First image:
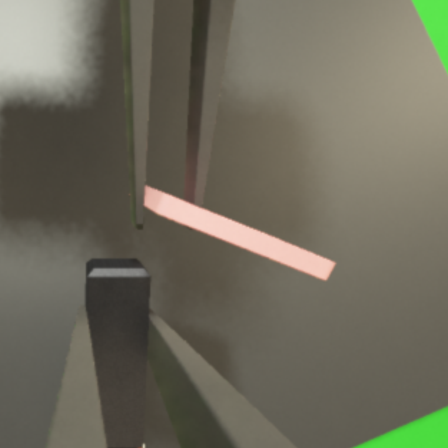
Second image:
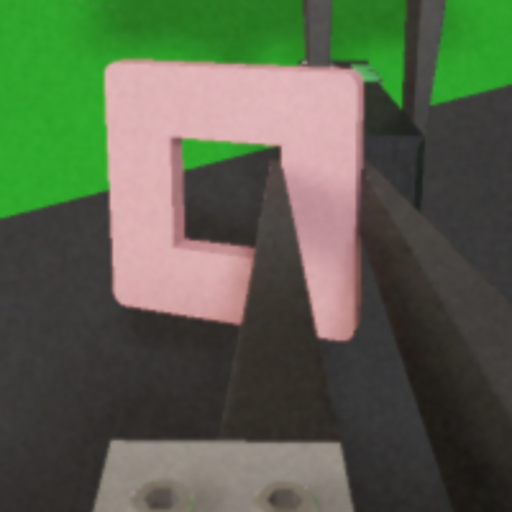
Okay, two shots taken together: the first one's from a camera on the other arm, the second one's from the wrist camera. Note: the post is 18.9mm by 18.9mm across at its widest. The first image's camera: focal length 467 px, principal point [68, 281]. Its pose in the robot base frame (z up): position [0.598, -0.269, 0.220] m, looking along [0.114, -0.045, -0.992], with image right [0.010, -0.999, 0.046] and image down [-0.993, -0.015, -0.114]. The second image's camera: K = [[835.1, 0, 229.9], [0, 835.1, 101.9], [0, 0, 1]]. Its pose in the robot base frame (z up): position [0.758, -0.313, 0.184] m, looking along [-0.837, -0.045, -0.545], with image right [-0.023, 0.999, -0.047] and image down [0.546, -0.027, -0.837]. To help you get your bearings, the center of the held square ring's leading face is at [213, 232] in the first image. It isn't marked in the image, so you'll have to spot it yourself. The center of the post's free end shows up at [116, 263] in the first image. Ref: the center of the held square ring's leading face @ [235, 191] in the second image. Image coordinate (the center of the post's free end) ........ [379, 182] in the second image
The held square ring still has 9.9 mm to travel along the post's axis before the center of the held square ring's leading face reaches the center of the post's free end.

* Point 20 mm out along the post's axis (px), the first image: [118, 199]
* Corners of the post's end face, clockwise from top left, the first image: [91, 258], [136, 258], [143, 268], [94, 268]
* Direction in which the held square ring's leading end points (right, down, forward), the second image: [0.37, -0.18, 0.91]
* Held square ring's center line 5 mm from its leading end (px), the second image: [225, 198]
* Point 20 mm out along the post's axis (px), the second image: [396, 215]

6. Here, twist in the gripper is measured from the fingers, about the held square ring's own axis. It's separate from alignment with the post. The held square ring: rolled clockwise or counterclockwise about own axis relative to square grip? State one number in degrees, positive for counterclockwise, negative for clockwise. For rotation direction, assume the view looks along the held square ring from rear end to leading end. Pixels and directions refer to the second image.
1
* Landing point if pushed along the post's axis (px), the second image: [235, 176]
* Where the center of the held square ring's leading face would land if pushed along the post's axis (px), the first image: [211, 263]

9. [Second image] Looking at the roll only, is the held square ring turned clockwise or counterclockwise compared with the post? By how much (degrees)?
Counterclockwise, 1°
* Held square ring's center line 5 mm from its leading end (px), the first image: [220, 217]

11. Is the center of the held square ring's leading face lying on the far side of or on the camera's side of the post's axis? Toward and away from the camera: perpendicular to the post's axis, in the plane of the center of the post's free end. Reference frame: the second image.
Camera's side

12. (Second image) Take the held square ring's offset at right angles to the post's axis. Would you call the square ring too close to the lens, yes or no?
Yes

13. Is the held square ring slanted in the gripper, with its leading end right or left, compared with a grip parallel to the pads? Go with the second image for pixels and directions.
Right

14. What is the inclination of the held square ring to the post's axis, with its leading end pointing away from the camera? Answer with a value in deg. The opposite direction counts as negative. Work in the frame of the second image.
7

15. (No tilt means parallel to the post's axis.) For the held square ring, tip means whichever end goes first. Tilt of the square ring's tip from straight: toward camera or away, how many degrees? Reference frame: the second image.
Away, 7°

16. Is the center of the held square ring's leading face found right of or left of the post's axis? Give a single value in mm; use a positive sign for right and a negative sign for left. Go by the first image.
29.5

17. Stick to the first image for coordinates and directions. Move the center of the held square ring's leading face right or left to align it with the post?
Left
